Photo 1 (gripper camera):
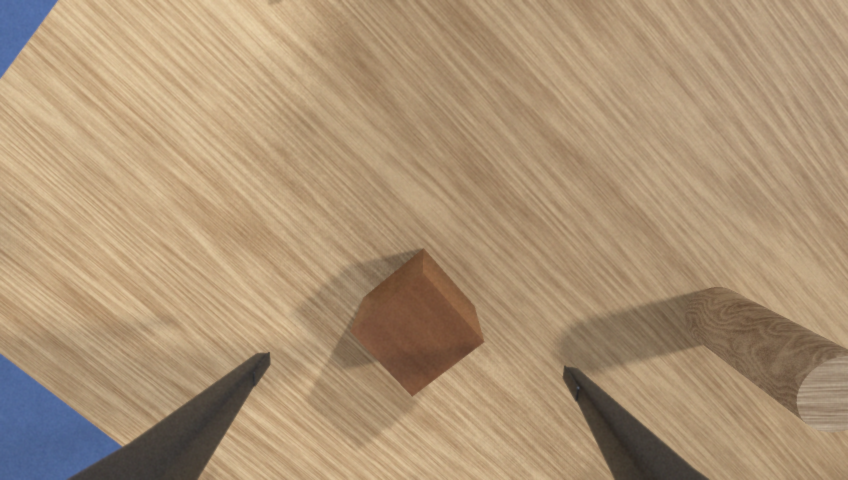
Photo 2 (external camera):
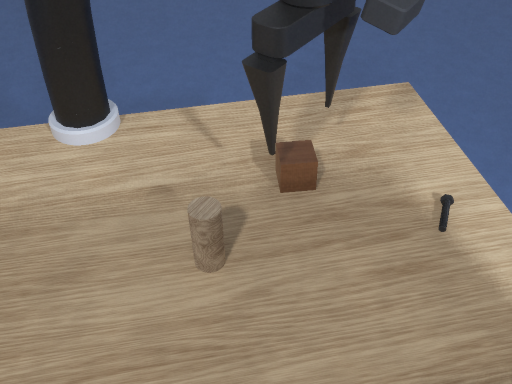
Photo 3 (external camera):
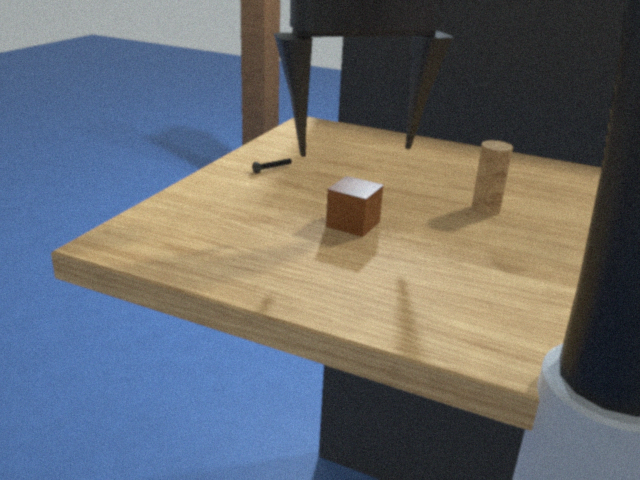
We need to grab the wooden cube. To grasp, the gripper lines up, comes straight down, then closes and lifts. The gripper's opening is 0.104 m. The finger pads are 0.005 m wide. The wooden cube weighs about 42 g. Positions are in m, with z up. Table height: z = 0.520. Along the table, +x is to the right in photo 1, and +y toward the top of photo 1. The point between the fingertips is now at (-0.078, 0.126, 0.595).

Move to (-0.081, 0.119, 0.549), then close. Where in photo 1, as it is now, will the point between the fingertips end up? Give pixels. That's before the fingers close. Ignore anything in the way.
(413, 327)

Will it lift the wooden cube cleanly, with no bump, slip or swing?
Yes

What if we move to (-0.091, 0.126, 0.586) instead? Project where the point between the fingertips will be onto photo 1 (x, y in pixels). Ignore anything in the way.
(382, 353)

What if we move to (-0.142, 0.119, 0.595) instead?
(239, 380)
